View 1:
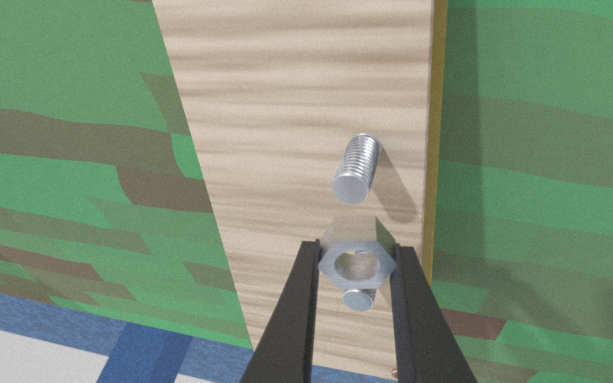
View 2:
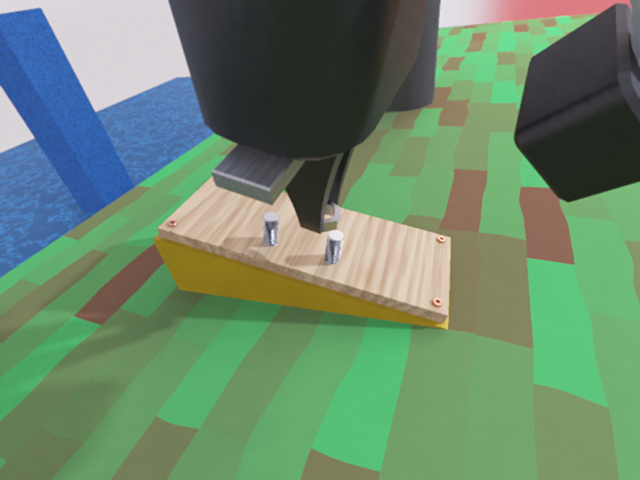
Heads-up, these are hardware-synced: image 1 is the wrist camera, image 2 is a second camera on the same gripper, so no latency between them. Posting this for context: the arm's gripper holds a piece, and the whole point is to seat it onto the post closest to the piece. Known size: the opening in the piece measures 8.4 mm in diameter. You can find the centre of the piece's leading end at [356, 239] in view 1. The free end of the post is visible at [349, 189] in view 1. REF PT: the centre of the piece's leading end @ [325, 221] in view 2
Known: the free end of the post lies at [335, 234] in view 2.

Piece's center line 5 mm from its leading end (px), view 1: [356, 258]
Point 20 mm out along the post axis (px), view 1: [325, 257]
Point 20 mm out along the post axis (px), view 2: [342, 201]
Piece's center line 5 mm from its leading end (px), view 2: [325, 214]
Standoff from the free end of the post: 8.7 mm
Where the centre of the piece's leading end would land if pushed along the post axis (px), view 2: [323, 235]
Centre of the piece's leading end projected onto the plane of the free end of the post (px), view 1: [364, 212]
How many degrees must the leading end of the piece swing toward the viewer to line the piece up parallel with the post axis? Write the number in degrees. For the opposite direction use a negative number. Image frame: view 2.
11
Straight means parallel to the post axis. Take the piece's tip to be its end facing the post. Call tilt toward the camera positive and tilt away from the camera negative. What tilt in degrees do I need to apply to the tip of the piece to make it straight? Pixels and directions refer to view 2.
+11°
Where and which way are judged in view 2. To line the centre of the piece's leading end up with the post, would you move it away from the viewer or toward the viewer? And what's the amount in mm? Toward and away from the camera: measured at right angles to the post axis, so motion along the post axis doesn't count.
1.9 mm away
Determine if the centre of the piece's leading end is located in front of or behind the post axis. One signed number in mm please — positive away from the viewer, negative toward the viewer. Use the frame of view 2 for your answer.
-1.9
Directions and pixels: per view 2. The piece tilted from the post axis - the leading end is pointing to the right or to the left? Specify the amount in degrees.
5° right
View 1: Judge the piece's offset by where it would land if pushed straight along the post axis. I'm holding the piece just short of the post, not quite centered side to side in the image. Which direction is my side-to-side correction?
Leftward.
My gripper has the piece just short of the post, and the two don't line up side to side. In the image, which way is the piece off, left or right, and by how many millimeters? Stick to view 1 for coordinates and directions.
Right, 4.3 mm
